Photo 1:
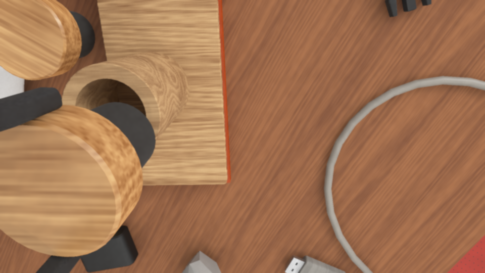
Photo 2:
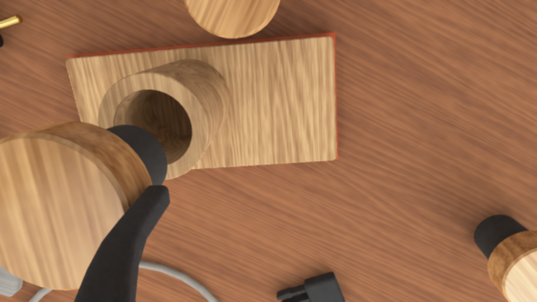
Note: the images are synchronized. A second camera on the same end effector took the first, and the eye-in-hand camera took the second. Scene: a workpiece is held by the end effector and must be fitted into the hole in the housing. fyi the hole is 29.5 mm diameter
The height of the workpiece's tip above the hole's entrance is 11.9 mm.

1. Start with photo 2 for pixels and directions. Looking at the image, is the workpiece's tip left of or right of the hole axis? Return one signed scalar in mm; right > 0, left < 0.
-4.9
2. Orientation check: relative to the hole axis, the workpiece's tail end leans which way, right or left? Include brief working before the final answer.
Tip at (129, 162)
30 mm back along its center line: (79, 196)
If it were straight, that would be at (83, 202)
The difference has a component of 3.4 px left
At about 3.67 px/mm, that's 3.4 / 3.67 = 0.9 mm
Its tail end leans asin(0.9 / 30) = 2° that way, so its tip points right
Final answer: Left
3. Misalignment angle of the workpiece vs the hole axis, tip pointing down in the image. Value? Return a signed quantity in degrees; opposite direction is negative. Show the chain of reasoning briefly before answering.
Tip at (129, 162)
30 mm back along its center line: (79, 196)
If it were straight, that would be at (83, 202)
The difference has a component of 6.3 px up in the image
At about 3.44 px/mm, that's 6.3 / 3.44 = 1.8 mm
Its tail end leans asin(1.8 / 30) = 3° that way, so its tip points down in the image
Final answer: 3
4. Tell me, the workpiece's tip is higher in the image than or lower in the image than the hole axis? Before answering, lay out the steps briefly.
Tip at (129, 162), hole at (152, 129)
Gap along the axis ≈ 11.9 mm
Pushed straight in, it lands at (142, 151)
Its miss has a component of 22.6 px down in the image
Scale that way ≈ 2.57 px/mm
Offset = 22.6 / 2.57 = 8.8 mm
Final answer: Lower
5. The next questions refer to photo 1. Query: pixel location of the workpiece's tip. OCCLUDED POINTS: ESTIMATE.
(121, 136)
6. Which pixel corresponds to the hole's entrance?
(110, 114)
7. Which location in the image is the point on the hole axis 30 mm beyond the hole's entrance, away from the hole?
(70, 138)
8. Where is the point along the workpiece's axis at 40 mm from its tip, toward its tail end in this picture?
(52, 189)
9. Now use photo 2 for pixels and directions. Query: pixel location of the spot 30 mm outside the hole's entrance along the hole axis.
(116, 156)
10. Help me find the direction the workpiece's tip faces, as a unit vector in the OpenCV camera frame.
[0.07, -0.27, 0.96]
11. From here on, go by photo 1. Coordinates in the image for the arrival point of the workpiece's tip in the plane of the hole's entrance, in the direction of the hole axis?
(132, 127)
